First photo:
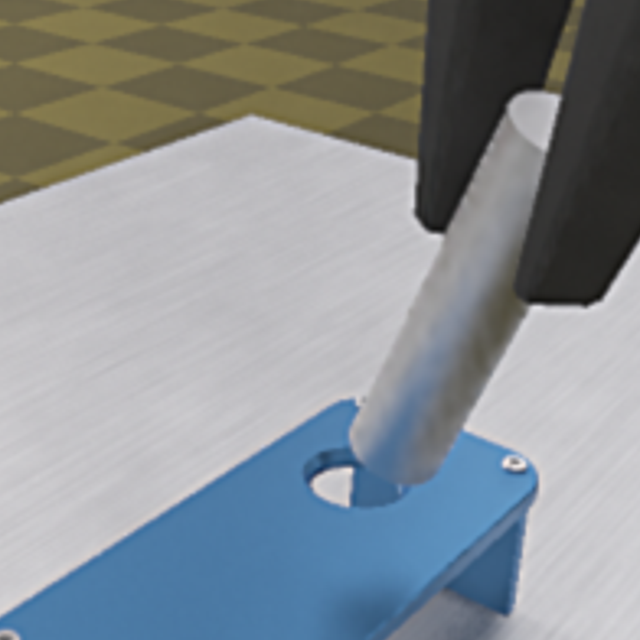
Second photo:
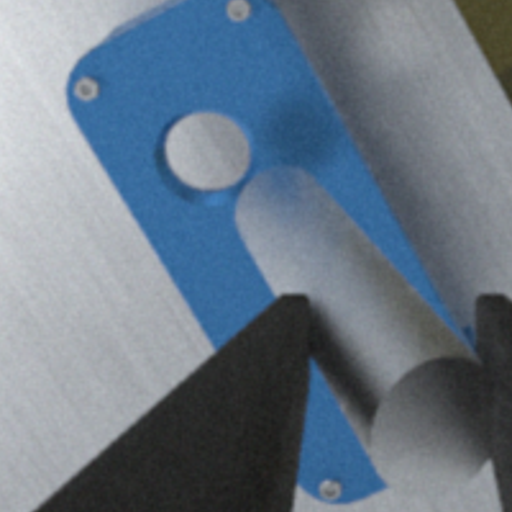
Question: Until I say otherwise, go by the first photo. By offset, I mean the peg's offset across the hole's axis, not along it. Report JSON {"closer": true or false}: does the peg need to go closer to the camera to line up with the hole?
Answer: {"closer": false}

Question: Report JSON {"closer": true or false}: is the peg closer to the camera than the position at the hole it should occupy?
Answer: {"closer": true}

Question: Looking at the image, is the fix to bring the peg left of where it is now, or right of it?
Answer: The fix is to bring it left.

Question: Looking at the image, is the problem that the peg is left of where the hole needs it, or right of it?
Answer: It's right of it.

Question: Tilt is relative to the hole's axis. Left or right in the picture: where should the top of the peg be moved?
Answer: Left

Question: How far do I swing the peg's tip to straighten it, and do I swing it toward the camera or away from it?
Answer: 15.3°, toward the camera

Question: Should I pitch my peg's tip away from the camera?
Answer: No.

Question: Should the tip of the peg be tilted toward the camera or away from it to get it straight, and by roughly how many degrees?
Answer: Toward the camera, 15.3°
